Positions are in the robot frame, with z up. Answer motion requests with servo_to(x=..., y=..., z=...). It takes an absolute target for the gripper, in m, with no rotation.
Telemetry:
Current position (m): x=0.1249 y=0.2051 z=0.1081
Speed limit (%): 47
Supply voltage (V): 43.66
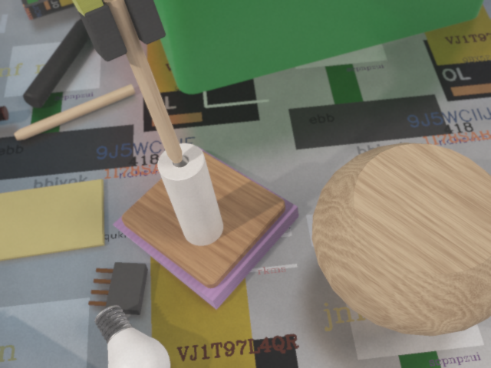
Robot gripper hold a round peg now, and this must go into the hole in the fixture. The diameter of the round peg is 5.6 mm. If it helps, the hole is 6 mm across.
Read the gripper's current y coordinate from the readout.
0.2051 m
